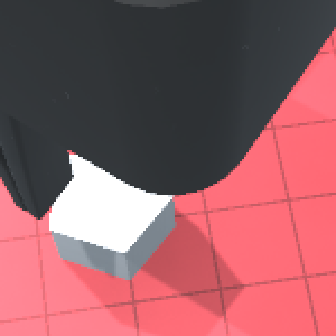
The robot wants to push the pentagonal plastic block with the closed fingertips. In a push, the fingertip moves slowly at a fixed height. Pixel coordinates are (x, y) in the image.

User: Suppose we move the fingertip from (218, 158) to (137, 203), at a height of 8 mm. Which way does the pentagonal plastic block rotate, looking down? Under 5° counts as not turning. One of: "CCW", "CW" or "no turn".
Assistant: no turn
